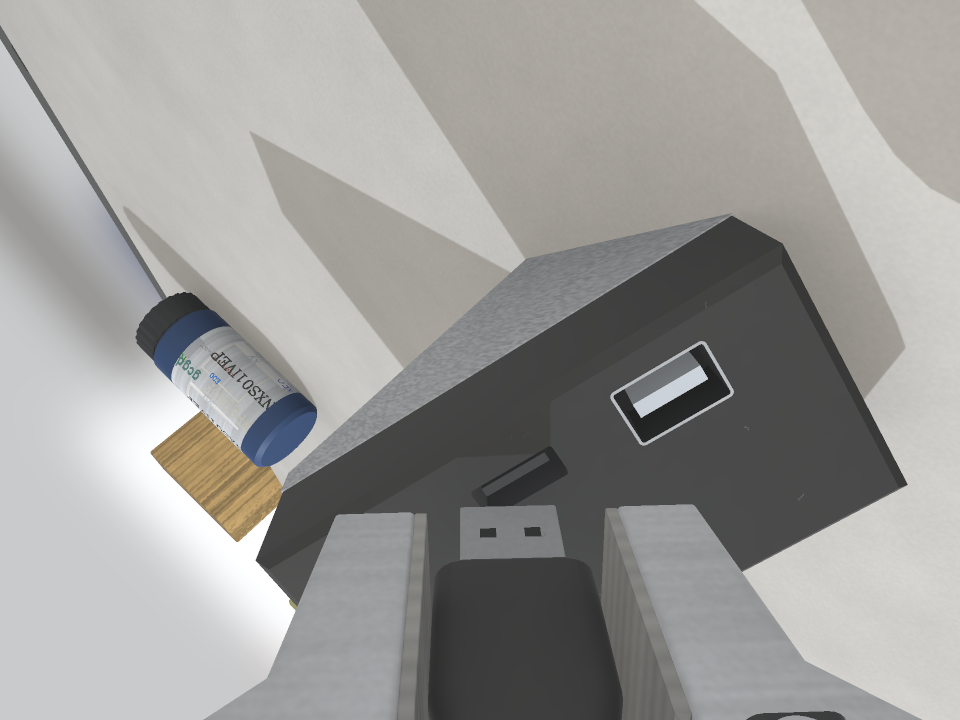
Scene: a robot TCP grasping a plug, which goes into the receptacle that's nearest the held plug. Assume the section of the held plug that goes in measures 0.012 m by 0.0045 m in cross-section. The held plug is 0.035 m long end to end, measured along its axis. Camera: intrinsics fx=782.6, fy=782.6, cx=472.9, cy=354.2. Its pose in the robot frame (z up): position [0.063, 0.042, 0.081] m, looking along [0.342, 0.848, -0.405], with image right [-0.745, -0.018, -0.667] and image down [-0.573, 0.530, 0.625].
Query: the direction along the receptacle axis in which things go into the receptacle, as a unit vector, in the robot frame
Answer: [0.54, 0.61, -0.58]

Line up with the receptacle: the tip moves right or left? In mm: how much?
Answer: Right, 2.1 mm

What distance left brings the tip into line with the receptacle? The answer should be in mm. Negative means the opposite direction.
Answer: -2.1

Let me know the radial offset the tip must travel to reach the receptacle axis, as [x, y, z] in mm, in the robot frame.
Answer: [0.2, -2.7, -2.7]

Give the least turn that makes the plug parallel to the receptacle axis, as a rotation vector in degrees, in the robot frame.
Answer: [2, 0, 2]

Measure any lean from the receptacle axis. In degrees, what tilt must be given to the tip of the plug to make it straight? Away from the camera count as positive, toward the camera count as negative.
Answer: +3°

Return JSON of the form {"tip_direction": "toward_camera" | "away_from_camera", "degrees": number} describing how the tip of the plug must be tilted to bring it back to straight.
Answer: {"tip_direction": "away_from_camera", "degrees": 3}

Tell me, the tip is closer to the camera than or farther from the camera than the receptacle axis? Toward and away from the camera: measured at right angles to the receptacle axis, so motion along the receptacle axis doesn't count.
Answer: Farther

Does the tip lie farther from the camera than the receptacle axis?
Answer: Yes

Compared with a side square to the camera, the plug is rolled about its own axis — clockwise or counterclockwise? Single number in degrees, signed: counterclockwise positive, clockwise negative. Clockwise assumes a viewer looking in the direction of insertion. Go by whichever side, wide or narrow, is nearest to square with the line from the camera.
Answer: -4

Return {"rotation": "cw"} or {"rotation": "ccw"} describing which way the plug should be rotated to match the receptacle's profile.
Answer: {"rotation": "ccw"}

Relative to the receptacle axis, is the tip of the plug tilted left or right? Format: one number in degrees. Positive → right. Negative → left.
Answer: 1
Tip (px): (507, 520)
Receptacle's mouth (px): (519, 482)
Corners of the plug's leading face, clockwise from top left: (459, 506), (555, 503), (554, 533), (460, 536)
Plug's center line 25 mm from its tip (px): (522, 671)
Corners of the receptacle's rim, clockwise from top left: (469, 492), (550, 445), (569, 472), (489, 519)
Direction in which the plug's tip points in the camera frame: [-0.01, -0.39, 0.92]
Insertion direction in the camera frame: [-0.02, -0.35, 0.94]
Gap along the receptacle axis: 3.3 mm
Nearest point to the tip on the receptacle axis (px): (521, 496)
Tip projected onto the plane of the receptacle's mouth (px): (506, 506)
